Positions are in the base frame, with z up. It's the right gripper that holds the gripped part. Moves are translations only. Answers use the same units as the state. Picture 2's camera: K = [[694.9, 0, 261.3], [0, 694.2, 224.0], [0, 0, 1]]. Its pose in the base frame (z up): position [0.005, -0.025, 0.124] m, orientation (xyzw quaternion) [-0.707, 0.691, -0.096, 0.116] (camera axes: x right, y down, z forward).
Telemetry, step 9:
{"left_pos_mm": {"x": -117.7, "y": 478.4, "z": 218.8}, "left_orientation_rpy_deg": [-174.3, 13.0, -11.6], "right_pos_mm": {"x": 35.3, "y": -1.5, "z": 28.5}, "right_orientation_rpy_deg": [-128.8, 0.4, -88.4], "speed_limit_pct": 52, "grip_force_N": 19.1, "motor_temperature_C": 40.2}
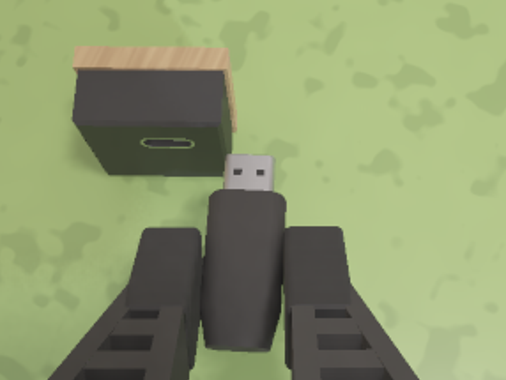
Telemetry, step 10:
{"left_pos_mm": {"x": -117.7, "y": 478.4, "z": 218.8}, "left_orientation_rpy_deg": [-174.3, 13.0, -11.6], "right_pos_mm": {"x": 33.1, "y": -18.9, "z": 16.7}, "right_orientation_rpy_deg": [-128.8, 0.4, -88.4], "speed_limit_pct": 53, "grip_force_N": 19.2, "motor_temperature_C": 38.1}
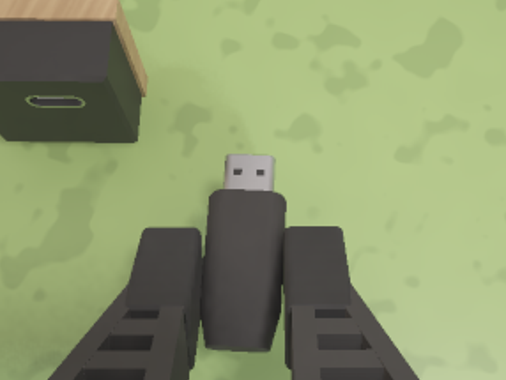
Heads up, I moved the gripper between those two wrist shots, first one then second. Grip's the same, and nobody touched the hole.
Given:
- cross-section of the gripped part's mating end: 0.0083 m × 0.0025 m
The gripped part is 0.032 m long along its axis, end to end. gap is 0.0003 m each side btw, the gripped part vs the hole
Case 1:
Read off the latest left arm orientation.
[-174.3, 13.0, -11.6]
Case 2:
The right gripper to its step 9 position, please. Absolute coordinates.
{"x": 35.3, "y": -1.5, "z": 28.5}
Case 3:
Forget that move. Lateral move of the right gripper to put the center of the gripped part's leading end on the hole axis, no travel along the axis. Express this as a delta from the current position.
{"x": 0.0, "y": 33.3, "z": 0.4}
